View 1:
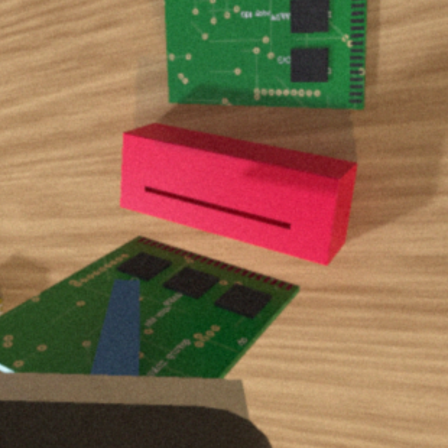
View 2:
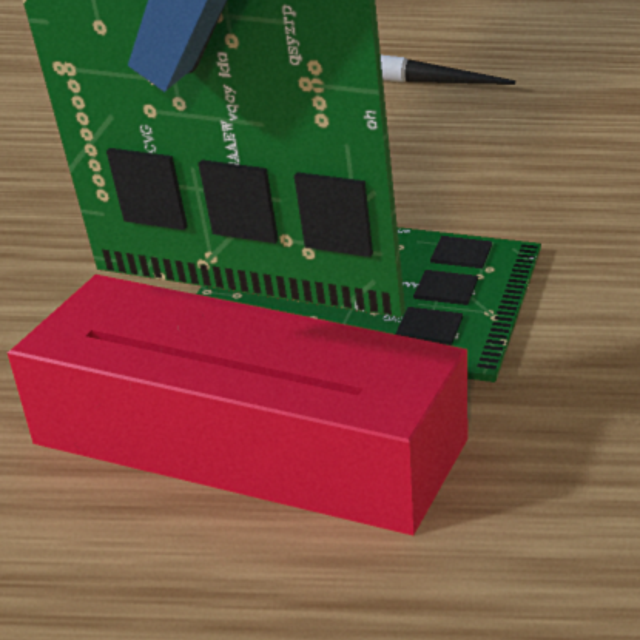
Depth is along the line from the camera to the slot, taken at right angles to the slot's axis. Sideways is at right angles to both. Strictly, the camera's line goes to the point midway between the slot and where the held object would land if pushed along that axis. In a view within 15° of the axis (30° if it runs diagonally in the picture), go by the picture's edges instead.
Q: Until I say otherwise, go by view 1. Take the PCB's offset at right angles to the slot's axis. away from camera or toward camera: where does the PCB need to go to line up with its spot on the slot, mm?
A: away from camera, 2 mm
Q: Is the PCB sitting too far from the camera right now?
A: No
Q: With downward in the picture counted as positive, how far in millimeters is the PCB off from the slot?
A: +13 mm
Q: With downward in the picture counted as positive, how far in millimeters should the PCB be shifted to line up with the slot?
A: -13 mm
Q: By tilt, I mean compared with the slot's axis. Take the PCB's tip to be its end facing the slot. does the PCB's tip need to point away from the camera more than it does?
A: yes
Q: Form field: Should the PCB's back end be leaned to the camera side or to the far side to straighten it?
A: The back end should be leaned 3° to the camera side.
